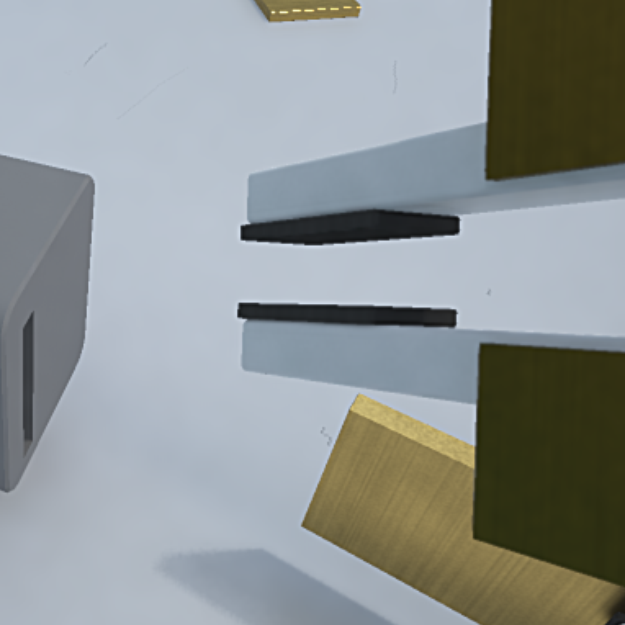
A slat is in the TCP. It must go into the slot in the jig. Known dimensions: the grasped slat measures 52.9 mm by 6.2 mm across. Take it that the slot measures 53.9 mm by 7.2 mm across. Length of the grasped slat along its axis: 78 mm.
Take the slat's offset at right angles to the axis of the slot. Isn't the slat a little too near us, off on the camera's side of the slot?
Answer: No

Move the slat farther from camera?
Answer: No

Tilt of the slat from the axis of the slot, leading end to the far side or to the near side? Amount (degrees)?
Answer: Far side, 8 deg

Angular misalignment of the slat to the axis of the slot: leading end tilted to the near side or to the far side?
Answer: Far side

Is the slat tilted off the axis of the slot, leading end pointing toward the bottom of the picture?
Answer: No

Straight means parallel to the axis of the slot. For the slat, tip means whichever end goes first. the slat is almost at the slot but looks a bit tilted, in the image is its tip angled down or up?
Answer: its tip is angled up.
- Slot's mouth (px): (28, 389)
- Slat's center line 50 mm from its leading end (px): (535, 570)
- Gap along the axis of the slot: 78.0 mm
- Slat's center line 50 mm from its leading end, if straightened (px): (541, 531)
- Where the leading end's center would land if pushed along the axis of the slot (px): (46, 377)
